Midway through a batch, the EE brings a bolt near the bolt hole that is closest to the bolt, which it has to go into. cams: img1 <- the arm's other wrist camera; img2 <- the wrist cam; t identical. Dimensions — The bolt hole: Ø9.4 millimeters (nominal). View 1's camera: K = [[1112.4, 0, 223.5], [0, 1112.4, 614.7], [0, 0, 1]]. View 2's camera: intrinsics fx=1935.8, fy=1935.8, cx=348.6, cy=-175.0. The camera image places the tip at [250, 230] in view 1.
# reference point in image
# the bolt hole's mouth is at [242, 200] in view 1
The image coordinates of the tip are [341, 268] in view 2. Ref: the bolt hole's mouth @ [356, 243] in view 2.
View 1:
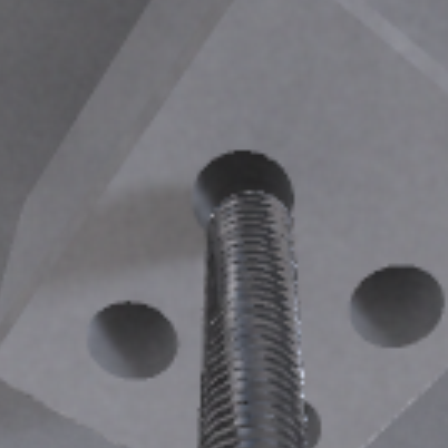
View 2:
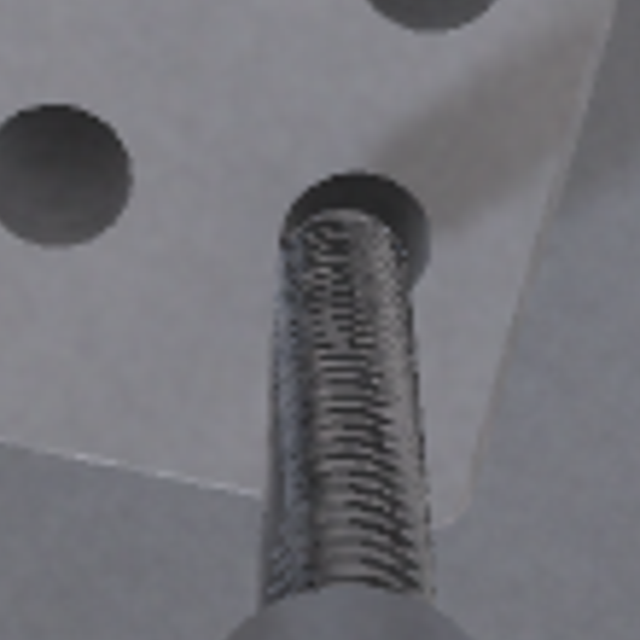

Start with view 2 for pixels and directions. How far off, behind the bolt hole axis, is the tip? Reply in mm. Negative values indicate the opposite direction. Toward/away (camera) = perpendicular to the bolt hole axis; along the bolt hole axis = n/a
-0.4

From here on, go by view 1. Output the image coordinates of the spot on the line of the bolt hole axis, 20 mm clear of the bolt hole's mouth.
[241, 324]

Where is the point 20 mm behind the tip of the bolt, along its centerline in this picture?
[251, 362]

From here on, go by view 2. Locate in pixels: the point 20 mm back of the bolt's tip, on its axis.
[344, 451]

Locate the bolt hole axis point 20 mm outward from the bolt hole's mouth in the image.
[363, 412]

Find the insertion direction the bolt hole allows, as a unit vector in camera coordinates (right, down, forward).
[-0.02, -0.23, 0.97]

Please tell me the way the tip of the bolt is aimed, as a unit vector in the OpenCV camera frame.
[-0.01, -0.23, 0.97]

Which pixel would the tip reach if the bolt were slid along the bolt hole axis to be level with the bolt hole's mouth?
[341, 238]

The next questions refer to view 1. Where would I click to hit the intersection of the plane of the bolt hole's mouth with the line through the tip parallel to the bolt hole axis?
[250, 207]
